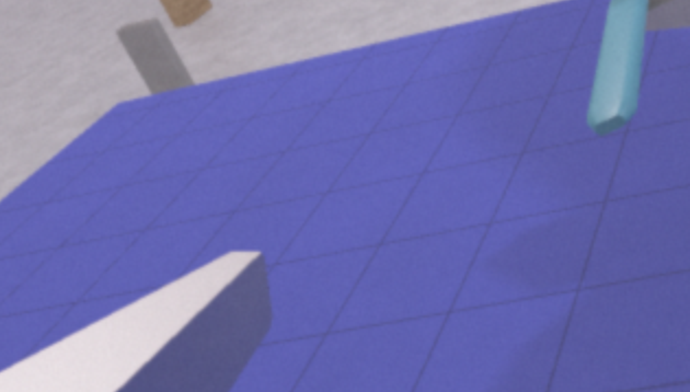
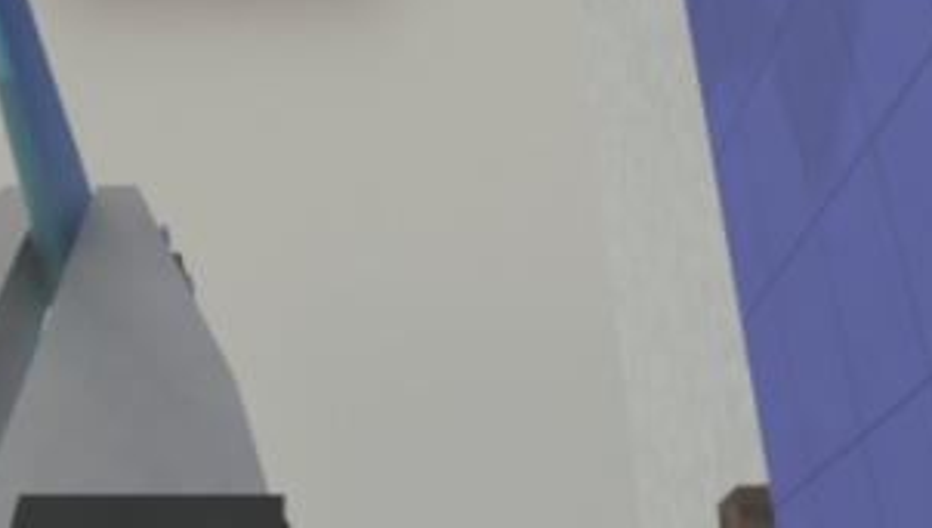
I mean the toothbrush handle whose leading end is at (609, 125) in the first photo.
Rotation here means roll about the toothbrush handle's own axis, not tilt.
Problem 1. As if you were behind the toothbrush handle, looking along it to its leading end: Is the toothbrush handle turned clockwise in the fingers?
yes
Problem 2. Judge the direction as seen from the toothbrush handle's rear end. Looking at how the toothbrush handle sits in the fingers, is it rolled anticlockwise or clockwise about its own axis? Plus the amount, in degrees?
clockwise, 10°
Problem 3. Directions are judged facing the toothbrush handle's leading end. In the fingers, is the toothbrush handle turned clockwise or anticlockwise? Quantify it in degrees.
anticlockwise, 10°
